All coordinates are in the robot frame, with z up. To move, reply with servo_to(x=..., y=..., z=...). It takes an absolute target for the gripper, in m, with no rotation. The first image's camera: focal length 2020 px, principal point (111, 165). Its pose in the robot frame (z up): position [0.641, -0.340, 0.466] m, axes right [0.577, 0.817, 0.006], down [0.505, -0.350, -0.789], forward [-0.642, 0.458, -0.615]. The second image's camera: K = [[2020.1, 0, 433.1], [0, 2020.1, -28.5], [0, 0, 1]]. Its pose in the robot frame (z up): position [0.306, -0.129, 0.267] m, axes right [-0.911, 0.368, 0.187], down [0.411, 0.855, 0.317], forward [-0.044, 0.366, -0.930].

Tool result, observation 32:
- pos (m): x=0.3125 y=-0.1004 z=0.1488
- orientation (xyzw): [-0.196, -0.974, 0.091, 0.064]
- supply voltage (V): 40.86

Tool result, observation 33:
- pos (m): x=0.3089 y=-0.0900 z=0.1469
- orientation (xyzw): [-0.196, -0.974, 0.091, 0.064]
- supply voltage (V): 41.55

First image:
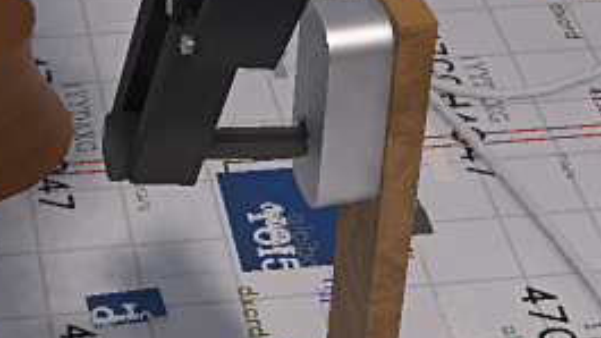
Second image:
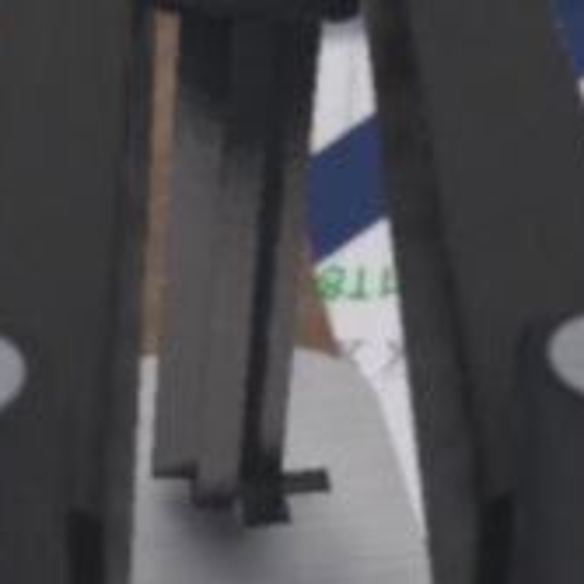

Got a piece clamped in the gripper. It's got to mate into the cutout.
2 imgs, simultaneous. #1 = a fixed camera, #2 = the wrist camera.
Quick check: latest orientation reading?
[-0.196, -0.974, 0.091, 0.064]
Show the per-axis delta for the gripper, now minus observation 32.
x=-0.0036 y=0.0104 z=-0.0019
